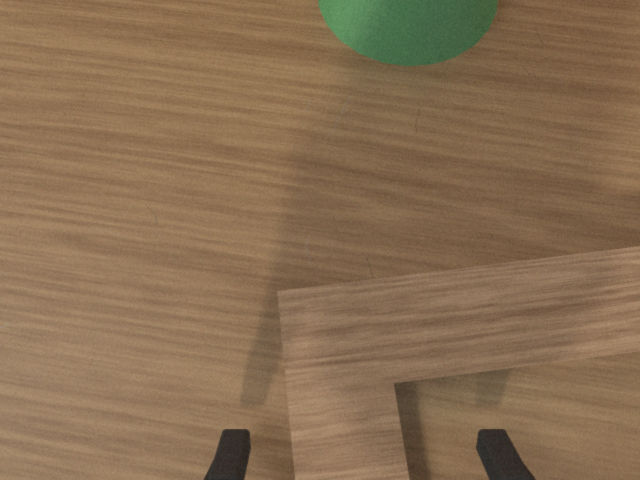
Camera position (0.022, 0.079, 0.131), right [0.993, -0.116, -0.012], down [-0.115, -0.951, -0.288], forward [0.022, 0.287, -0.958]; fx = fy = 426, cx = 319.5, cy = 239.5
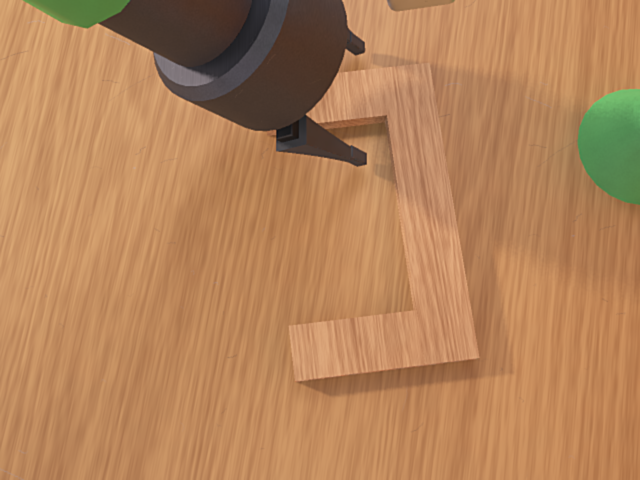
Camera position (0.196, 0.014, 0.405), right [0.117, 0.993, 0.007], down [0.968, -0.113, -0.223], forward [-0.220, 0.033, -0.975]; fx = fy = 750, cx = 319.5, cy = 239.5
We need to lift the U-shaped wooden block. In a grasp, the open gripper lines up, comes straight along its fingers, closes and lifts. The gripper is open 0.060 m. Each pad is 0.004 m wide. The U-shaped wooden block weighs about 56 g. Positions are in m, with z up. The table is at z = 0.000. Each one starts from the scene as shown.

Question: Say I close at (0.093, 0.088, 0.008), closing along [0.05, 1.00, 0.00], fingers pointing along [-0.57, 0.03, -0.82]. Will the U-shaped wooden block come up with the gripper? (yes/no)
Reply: yes

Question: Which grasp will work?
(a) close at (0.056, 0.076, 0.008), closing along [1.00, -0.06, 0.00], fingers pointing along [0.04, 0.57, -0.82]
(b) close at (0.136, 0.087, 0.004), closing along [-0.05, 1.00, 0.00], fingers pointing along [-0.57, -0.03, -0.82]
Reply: (b)

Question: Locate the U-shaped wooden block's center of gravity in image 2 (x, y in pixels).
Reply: (387, 213)
